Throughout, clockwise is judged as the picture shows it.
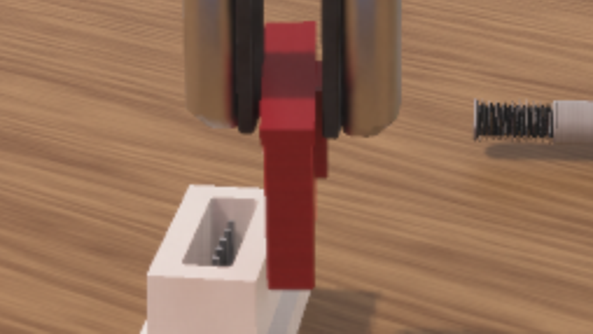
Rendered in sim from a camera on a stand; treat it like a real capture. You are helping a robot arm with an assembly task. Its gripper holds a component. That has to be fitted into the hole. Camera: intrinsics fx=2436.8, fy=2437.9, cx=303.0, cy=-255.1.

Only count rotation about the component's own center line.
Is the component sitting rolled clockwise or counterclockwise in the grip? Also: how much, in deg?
7° counterclockwise
